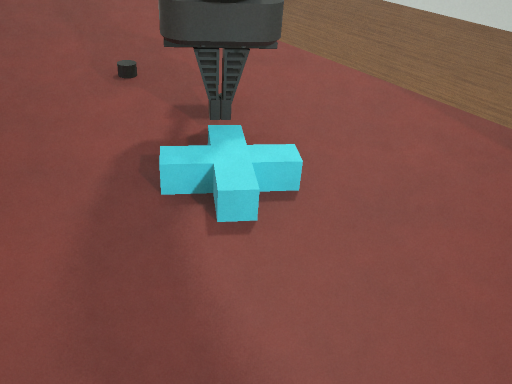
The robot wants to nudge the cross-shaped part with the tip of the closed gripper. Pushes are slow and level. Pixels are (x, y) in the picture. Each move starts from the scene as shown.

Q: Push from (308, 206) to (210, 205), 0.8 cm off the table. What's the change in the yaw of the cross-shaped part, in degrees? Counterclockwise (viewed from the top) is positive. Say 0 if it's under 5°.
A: -37

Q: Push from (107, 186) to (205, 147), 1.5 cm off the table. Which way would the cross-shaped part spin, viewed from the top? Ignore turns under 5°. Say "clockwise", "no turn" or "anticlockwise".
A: clockwise

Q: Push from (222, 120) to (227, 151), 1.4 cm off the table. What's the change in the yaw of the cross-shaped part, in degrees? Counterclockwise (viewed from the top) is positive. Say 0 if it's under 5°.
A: 0

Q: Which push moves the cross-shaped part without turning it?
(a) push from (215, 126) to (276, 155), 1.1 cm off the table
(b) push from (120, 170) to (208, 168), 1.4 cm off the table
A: (b)

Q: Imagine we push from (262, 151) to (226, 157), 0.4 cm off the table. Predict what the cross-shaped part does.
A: It slides, and turns counterclockwise by about 20° (seen from above).

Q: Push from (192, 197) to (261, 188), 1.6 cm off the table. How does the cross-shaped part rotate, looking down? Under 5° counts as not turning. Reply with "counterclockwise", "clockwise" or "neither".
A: counterclockwise

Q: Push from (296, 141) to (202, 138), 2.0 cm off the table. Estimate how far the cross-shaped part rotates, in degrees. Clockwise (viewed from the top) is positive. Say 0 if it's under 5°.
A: -39

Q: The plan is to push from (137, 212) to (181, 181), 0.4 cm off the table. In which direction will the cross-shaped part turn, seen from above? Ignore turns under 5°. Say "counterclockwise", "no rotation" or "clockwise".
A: clockwise

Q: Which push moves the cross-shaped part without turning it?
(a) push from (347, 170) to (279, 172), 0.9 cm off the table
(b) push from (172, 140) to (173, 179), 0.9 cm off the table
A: (a)
